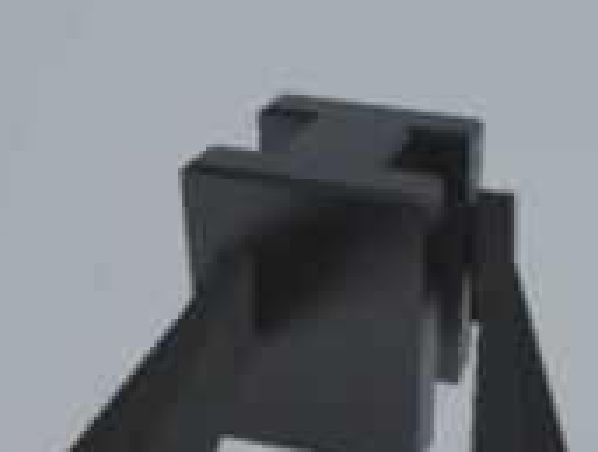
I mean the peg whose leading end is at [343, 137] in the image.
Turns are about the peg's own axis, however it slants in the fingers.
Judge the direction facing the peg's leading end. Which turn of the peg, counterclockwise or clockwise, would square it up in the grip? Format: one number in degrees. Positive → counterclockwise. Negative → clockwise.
12
